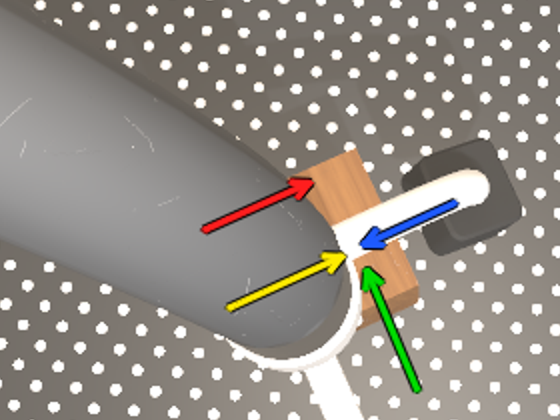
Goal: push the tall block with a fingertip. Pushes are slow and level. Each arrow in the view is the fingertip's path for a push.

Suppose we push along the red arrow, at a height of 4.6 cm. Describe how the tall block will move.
It slides, and turns clockwise by about 20° (seen from above).

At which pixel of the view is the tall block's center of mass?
(354, 244)

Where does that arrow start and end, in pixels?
From (205, 229) to (309, 182)
